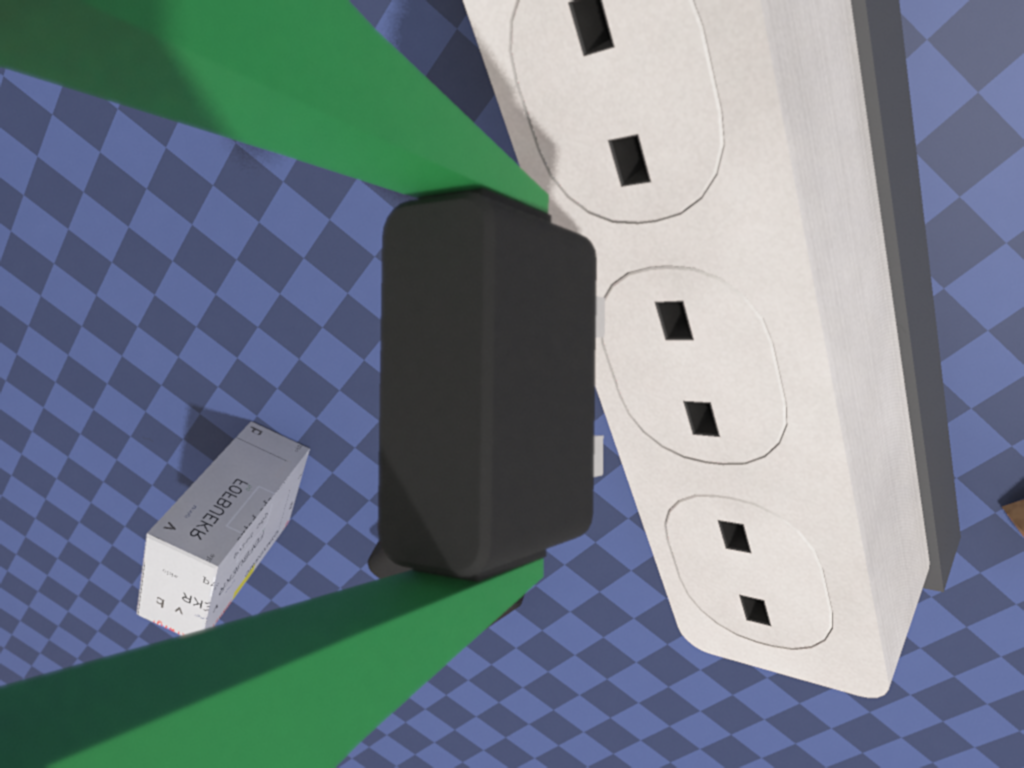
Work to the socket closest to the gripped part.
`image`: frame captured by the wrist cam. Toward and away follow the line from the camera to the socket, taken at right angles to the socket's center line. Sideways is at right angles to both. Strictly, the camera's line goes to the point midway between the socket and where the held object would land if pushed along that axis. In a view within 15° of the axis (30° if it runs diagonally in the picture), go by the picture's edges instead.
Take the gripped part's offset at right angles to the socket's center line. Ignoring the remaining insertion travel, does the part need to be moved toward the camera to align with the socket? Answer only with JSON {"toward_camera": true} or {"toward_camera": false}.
{"toward_camera": false}
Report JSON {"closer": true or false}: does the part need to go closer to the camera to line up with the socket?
{"closer": false}
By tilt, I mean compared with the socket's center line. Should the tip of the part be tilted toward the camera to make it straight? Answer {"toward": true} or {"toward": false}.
{"toward": true}
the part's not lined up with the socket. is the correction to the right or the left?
to the right
